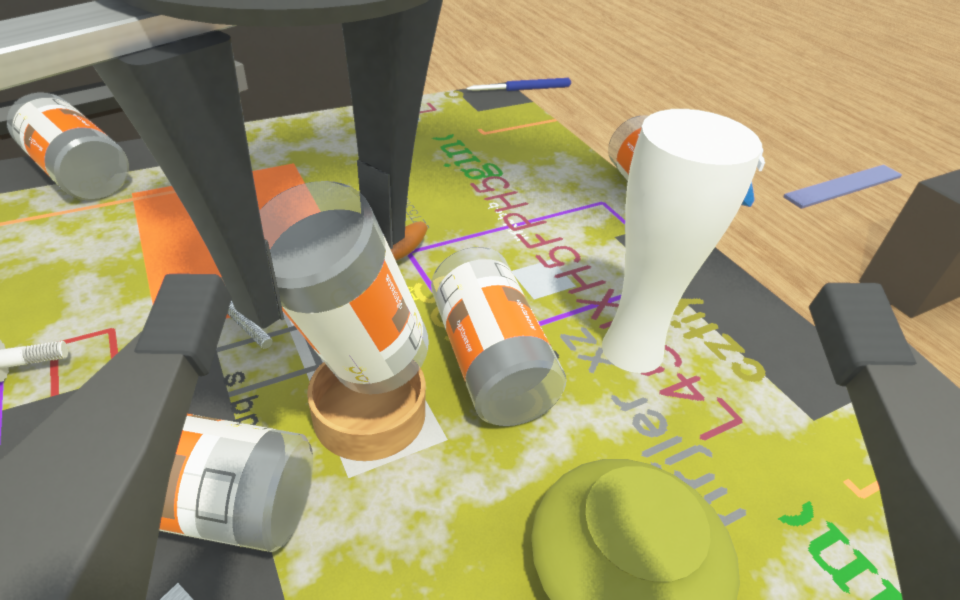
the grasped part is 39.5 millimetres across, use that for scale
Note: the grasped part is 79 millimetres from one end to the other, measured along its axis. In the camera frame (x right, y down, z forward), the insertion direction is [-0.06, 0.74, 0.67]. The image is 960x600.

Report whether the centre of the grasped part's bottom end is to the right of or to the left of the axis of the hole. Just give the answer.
right
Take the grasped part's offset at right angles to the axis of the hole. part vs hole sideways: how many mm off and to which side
6.6 mm, right
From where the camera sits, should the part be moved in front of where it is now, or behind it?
in front
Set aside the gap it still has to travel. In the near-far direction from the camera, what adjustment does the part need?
Move it nearer the camera.
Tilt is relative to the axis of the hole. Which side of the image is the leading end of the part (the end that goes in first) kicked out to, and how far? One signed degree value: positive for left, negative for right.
-14°
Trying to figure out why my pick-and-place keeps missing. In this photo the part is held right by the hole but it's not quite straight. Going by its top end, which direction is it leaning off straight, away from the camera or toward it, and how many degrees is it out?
Toward the camera, 14°
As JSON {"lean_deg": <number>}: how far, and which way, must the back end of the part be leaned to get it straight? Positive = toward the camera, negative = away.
{"lean_deg": -14}
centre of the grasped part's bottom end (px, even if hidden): (380, 350)
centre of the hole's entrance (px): (367, 386)
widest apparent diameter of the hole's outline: 109 px
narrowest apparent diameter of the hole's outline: 82 px
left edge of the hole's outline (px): (312, 391)
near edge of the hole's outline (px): (370, 429)
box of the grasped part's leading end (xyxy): [337, 311, 424, 391]
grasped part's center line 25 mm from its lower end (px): (361, 318)
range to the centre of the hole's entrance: 26.1 cm
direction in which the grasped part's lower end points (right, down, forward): [0.15, 0.52, 0.84]
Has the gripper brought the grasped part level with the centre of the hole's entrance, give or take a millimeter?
no
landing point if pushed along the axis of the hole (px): (382, 377)
